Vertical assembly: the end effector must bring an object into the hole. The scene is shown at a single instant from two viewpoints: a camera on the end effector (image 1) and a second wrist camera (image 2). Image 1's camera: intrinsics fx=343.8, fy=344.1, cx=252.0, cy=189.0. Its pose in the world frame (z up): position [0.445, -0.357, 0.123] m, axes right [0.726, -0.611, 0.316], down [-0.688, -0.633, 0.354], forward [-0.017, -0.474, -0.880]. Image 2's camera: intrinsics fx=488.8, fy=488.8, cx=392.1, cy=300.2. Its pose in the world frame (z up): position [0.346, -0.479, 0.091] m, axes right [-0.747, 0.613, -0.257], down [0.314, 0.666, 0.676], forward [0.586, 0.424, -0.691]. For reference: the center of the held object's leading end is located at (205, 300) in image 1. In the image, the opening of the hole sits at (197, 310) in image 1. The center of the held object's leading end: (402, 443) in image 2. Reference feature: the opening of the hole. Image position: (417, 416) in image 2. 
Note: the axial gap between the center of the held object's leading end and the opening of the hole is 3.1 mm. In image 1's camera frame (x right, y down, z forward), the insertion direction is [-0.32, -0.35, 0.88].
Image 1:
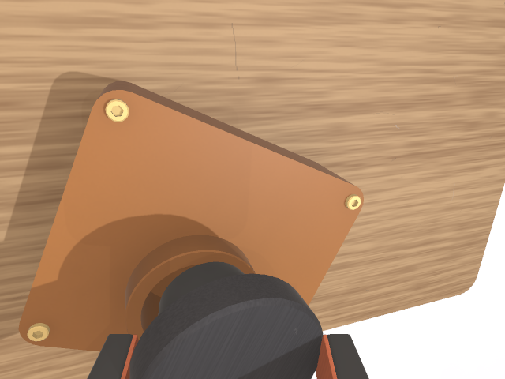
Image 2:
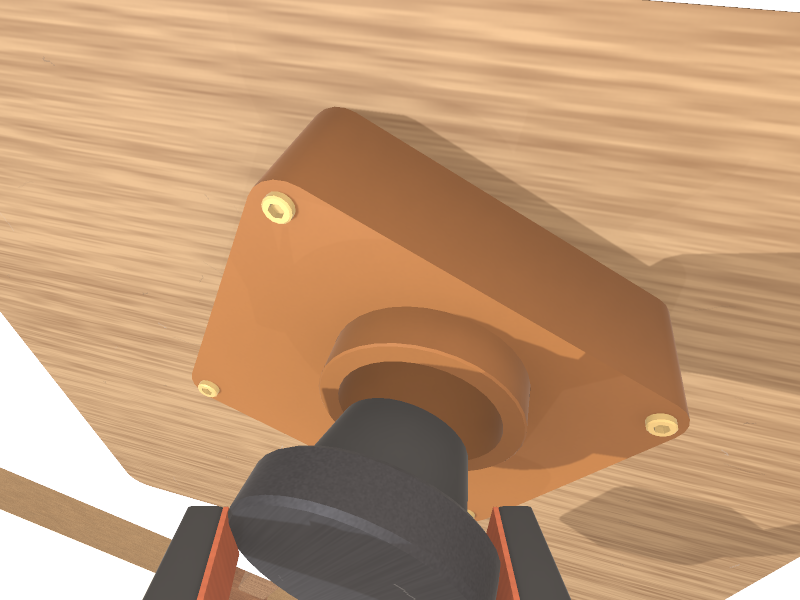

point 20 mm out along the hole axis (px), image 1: (211, 363)
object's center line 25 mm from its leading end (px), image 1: (235, 372)
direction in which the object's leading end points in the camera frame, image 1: [-0.39, -0.40, 0.83]
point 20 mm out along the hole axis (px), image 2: (391, 516)
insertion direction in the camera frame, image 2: [0.26, -0.68, 0.69]
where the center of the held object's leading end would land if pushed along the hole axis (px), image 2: (406, 429)
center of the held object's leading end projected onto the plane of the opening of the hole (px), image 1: (203, 293)

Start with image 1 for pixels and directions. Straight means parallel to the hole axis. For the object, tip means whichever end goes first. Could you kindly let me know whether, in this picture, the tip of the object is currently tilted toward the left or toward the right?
The tip is tilted toward the left.

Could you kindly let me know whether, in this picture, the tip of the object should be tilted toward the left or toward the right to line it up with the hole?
The tip should be tilted toward the right.

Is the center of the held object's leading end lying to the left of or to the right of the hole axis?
right

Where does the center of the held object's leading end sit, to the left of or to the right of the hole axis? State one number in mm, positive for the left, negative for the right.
-3

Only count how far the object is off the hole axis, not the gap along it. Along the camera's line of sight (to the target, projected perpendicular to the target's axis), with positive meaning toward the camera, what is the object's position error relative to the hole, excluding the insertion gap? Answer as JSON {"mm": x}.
{"mm": 5}

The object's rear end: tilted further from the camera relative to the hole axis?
yes

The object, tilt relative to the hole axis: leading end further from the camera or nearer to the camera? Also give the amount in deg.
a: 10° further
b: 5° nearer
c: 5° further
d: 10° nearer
b
